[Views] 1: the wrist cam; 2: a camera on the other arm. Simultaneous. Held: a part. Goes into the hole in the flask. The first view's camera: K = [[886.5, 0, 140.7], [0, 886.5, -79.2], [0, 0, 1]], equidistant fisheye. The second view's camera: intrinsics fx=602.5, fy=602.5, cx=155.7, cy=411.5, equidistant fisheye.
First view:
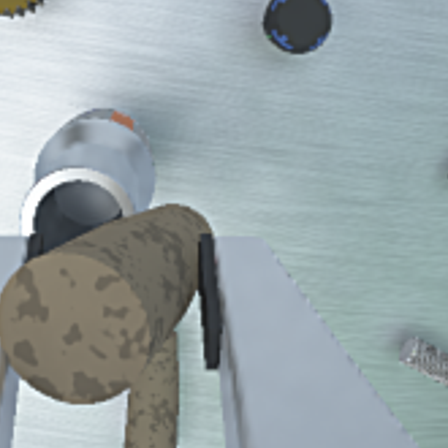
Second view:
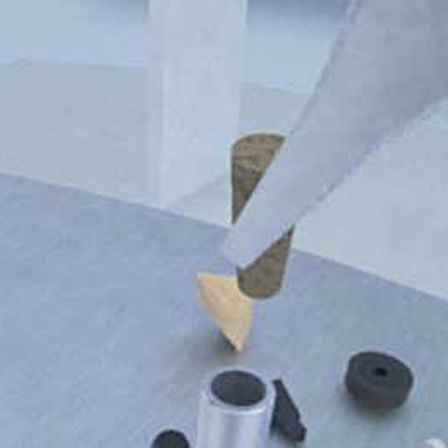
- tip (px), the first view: (174, 243)
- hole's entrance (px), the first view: (78, 224)
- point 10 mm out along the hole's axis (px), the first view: (74, 234)
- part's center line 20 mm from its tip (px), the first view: (137, 275)
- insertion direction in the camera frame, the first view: [-0.01, 0.16, 0.99]
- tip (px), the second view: (259, 283)
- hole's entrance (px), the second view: (238, 387)
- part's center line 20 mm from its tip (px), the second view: (262, 230)
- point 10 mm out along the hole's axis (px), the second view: (242, 360)
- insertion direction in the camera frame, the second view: [-0.02, 0.74, 0.67]
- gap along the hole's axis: 26.0 mm
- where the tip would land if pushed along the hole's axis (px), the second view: (249, 356)
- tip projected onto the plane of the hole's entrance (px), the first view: (168, 215)

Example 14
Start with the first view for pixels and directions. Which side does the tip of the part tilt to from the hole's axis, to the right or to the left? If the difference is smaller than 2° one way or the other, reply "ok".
right

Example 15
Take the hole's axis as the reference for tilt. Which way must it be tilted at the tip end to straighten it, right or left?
left

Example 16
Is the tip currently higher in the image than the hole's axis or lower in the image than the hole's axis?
higher

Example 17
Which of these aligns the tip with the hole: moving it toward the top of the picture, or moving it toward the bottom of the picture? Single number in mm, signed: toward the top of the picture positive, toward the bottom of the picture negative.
-1.7

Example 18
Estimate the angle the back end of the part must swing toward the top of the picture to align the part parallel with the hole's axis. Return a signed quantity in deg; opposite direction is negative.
1

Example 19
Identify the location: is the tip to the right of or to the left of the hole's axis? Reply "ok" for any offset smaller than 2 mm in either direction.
right

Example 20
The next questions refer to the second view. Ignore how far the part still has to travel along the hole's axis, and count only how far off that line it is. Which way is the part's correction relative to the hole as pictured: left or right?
Left
